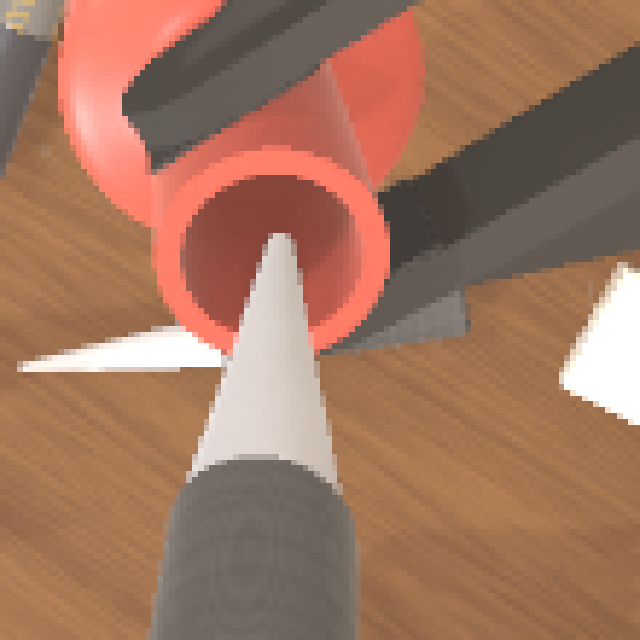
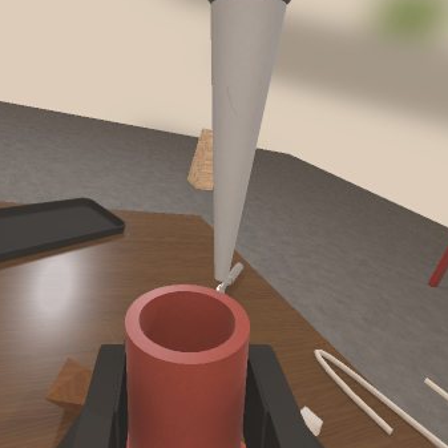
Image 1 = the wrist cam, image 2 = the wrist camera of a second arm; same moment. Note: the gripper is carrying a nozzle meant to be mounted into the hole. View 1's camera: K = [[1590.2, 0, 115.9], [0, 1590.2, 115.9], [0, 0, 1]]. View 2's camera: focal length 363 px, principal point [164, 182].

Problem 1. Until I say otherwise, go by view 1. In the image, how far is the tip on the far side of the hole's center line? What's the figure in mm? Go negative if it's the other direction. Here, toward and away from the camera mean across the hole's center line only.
-6.3
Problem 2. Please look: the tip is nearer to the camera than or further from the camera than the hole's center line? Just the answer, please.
nearer
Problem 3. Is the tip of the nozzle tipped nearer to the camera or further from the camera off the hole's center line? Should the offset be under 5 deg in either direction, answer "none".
none
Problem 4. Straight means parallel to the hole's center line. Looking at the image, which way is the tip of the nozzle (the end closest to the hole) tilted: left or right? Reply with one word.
right
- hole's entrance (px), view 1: [272, 257]
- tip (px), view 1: [280, 243]
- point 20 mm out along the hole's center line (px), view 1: [290, 360]
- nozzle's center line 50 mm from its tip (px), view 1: [256, 597]
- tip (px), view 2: [221, 278]
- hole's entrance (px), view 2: [186, 317]
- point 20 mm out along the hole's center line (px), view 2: [188, 216]
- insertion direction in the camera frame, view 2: [0.00, 0.96, 0.27]
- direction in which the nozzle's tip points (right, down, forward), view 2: [-0.06, 0.98, 0.18]
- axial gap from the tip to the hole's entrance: 10.2 mm
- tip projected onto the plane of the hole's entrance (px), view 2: [218, 329]
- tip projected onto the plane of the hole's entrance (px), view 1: [271, 197]
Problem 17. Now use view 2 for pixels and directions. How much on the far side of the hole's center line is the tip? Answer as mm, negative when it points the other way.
-2.7
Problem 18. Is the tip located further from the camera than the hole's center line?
no
